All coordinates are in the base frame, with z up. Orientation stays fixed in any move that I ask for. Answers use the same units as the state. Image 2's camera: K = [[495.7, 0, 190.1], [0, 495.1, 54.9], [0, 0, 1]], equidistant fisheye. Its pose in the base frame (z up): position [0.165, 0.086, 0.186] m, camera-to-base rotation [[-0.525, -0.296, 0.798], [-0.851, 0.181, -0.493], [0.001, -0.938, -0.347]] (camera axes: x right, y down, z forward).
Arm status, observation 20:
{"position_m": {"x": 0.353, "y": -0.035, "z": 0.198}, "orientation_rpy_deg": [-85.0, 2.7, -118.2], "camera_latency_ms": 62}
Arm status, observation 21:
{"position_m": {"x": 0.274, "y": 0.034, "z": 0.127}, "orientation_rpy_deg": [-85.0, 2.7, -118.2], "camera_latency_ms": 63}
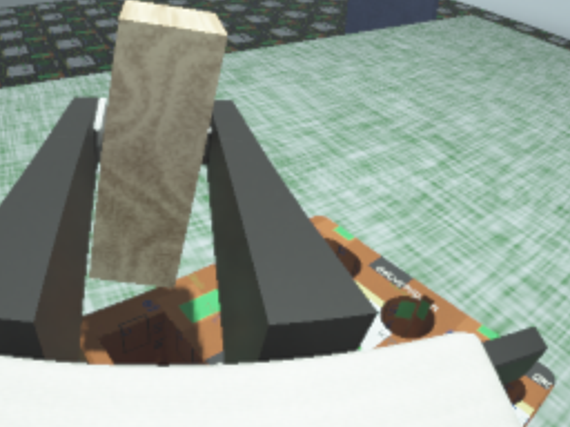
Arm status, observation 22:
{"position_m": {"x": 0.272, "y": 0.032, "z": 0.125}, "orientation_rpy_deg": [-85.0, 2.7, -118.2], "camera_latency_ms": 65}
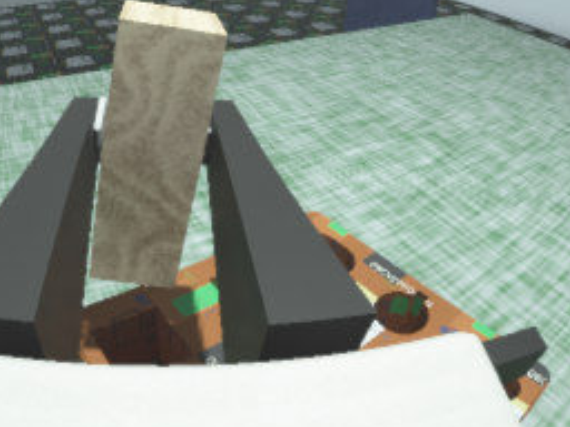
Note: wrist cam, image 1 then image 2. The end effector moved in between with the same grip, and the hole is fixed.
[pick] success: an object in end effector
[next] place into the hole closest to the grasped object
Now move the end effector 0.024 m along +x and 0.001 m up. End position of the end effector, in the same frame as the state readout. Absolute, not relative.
{"x": 0.296, "y": 0.032, "z": 0.126}
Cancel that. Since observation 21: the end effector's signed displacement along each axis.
{"x": -0.002, "y": -0.002, "z": -0.002}
